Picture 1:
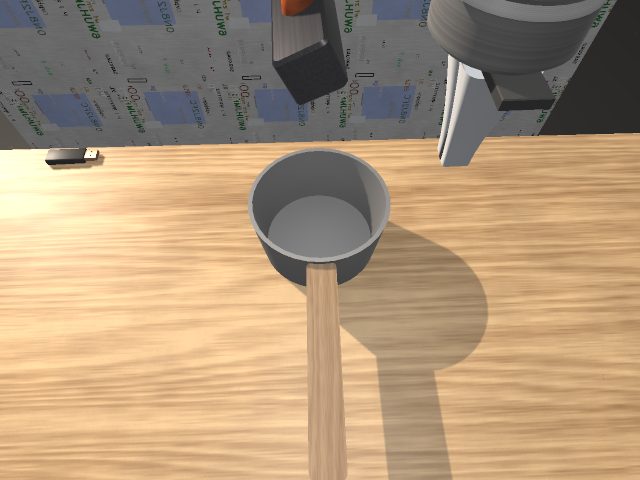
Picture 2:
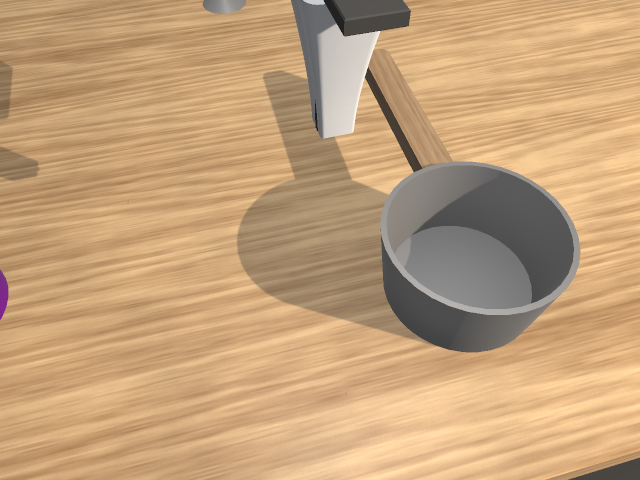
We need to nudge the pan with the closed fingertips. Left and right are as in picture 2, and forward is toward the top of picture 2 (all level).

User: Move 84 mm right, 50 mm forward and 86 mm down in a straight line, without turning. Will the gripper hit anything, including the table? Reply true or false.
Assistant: true
